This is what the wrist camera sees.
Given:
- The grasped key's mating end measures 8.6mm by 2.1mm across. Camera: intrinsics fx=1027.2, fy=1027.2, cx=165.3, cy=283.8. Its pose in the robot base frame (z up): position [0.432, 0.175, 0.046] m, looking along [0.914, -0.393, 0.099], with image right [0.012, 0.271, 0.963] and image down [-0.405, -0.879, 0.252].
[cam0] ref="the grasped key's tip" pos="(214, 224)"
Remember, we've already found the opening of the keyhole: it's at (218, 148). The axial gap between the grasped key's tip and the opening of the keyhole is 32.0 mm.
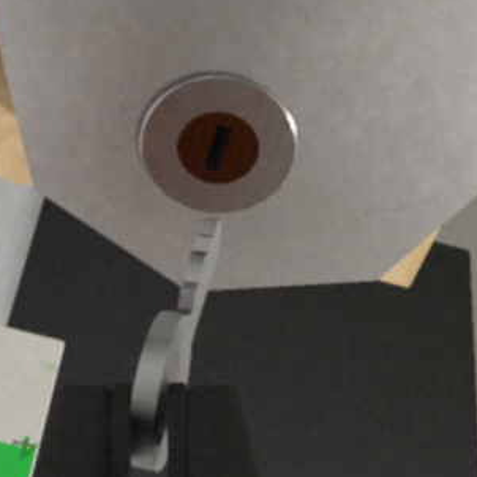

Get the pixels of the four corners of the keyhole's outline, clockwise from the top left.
(217, 124), (233, 128), (218, 172), (202, 168)
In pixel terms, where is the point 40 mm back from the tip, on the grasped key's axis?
(144, 444)
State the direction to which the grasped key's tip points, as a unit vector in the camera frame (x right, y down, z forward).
[0.25, -0.73, 0.64]
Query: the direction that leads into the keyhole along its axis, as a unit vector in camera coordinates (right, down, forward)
[0.07, -0.60, 0.80]
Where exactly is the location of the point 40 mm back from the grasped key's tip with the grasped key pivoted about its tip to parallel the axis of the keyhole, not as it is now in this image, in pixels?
(202, 409)
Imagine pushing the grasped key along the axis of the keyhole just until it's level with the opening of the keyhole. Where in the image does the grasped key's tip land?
(221, 123)
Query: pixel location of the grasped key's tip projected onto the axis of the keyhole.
(211, 251)
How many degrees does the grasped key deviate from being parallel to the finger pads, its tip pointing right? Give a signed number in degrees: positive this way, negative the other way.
+14
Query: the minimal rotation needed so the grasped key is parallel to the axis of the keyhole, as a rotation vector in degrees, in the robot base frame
[-2, 7, -14]
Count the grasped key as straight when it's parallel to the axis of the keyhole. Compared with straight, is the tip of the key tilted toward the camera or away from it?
The tip is tilted 12° toward the camera.
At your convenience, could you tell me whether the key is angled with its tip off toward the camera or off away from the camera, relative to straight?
Toward
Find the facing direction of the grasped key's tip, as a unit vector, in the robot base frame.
[0.88, 0.45, 0.12]
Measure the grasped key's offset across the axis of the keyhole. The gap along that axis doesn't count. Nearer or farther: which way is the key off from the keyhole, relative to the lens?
Nearer
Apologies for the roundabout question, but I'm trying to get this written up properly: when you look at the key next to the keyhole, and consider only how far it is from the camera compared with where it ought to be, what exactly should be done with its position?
Move it farther from the camera
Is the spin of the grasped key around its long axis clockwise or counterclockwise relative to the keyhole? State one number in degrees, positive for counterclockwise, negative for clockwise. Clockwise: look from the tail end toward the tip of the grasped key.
+15
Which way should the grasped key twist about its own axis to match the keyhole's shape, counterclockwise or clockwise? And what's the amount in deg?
clockwise, 15 deg
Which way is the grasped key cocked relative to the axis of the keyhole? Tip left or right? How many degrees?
right, 10 deg
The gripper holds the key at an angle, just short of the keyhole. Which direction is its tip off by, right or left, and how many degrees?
Right, 10 degrees
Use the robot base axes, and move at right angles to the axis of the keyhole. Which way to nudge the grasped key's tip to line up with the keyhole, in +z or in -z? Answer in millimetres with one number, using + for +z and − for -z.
+0.9
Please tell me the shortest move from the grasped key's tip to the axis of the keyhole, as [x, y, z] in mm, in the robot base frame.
[1.1, -4.7, 0.9]
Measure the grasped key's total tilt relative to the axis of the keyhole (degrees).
16 deg
